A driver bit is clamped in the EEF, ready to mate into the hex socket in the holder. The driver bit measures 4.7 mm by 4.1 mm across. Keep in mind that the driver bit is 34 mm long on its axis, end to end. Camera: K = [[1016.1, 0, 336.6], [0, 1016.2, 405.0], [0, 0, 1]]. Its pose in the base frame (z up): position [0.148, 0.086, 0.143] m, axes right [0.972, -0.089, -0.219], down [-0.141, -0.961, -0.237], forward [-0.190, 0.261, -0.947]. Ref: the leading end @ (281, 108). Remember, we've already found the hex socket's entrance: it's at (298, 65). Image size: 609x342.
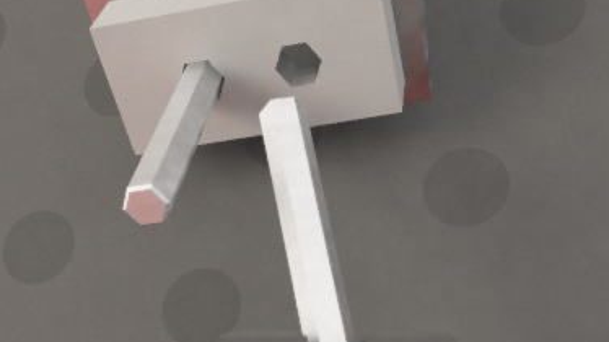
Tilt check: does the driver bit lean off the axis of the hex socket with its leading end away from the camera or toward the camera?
toward
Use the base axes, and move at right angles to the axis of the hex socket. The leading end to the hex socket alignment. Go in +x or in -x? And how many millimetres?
0.0 mm
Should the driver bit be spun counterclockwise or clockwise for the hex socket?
Counterclockwise
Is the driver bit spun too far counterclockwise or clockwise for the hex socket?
Clockwise
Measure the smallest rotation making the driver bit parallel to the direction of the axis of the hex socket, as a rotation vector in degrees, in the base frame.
[-34, -4, -8]
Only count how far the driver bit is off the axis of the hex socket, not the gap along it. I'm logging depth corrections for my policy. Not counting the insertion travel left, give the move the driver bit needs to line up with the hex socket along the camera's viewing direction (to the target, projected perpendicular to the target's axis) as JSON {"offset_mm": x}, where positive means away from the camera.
{"offset_mm": 0.8}
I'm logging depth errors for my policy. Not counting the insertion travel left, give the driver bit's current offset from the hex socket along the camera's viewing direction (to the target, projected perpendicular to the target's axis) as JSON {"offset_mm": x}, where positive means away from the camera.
{"offset_mm": -0.8}
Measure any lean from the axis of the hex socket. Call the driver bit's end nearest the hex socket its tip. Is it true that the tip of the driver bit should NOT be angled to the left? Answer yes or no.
yes
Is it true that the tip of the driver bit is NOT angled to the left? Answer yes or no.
no
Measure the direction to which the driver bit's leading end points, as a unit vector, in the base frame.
[-0.11, 0.99, -0.02]
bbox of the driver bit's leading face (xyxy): [259, 95, 303, 121]
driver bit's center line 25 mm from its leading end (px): (328, 334)
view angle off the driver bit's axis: 56°
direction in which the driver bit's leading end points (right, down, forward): [-0.19, -0.93, 0.30]
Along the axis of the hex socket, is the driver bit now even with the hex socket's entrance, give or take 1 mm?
no
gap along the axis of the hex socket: 13.1 mm
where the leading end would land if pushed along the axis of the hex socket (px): (296, 57)
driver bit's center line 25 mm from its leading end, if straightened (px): (243, 240)
